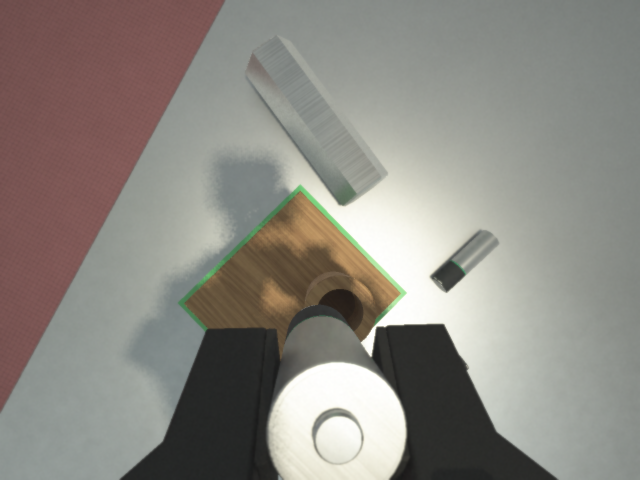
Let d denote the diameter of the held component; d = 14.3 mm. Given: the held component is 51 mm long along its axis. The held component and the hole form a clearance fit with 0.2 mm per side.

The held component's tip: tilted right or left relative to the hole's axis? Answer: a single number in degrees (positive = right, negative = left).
-1
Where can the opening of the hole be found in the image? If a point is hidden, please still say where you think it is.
(340, 312)
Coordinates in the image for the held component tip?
(318, 335)
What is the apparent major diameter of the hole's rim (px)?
47 px
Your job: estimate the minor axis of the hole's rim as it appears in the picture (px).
46 px
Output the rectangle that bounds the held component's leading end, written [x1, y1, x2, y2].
[287, 304, 349, 367]
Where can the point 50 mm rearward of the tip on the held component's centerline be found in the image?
(337, 434)
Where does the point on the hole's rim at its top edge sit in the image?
(339, 288)
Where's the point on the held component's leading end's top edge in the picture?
(318, 304)
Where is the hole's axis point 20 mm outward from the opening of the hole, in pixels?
(345, 322)
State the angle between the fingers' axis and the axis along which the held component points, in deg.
43°
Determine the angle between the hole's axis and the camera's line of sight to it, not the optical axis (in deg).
9°
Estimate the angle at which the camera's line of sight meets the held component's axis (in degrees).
11°
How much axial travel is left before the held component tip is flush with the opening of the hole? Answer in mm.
Can't tell exactly from nearly end-on: about 26 to 40 mm. A side view would settle it.
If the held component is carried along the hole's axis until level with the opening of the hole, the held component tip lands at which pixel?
(316, 314)
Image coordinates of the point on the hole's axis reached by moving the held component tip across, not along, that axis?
(350, 332)
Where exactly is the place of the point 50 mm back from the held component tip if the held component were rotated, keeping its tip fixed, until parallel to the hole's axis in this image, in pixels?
(325, 433)
